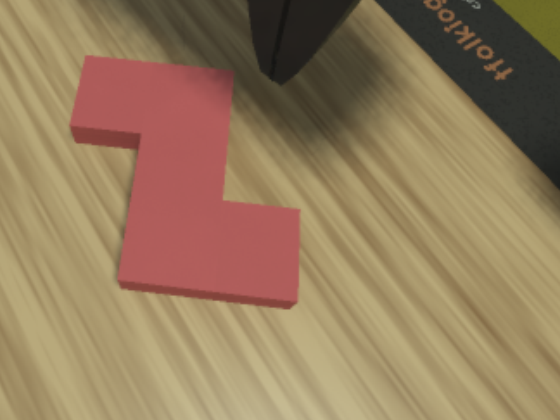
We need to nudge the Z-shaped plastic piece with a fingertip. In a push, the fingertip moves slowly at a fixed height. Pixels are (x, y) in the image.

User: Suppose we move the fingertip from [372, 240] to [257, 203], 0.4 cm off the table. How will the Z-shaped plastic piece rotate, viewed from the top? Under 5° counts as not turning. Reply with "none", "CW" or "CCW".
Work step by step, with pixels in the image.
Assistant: In the image, it goes mostly left.
The center of mass is at [180, 173].
The push's line passes through the center of mass.
Pushing left, through the center of mass, slides it with almost no turn.
Answer: none
